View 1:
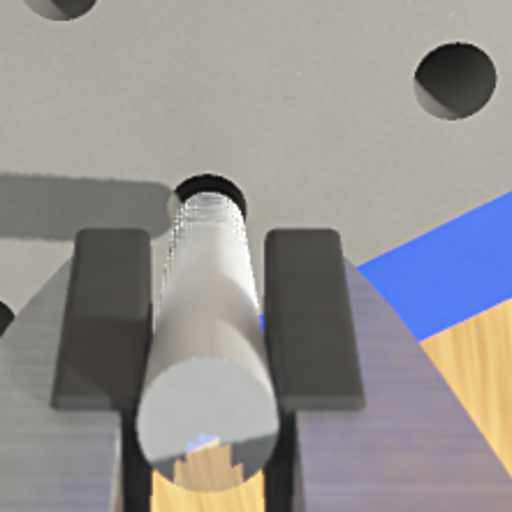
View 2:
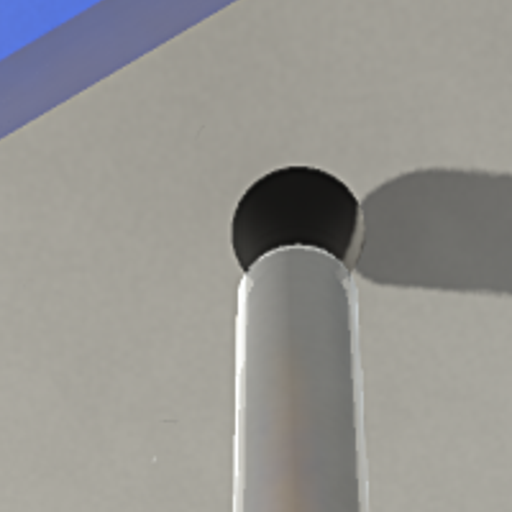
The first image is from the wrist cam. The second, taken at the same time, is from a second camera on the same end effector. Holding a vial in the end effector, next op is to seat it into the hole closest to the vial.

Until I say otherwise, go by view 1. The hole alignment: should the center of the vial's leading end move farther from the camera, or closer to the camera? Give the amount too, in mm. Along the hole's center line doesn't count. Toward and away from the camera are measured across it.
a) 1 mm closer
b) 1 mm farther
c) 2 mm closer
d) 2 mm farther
d

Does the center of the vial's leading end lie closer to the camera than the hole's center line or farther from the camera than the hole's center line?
closer

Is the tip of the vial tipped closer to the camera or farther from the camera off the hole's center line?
farther

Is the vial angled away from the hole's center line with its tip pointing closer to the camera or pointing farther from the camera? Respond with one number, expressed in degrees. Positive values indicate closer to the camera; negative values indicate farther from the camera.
-20

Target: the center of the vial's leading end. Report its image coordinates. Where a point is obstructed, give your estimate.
x=208, y=225

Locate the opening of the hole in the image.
x=207, y=210

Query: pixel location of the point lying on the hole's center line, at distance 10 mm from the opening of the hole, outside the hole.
x=207, y=248

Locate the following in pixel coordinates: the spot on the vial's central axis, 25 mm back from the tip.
x=208, y=255

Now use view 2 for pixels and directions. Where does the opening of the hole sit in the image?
x=298, y=233

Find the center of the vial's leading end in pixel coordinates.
x=297, y=289

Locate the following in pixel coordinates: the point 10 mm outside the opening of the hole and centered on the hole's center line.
x=300, y=270

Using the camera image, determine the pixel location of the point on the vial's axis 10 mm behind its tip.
x=299, y=381

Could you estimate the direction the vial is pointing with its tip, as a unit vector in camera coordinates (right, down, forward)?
[0.00, -0.71, 0.70]

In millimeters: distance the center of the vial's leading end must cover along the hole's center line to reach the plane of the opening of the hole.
8 mm

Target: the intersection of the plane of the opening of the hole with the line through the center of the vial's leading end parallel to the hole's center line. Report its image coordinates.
x=295, y=259

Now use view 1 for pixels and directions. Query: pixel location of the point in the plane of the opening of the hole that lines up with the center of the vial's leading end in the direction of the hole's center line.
x=208, y=196

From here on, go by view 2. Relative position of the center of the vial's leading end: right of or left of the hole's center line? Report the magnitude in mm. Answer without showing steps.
0 mm
